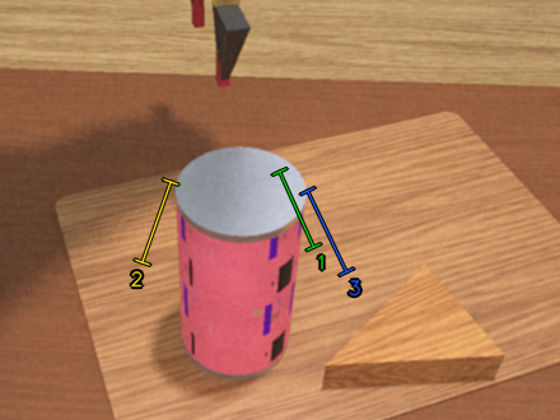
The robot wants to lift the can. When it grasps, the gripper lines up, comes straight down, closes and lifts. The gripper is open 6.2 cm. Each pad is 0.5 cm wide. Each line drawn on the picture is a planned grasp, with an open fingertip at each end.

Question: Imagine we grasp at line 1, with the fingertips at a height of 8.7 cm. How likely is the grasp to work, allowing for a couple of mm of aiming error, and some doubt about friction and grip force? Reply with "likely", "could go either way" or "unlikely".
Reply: unlikely
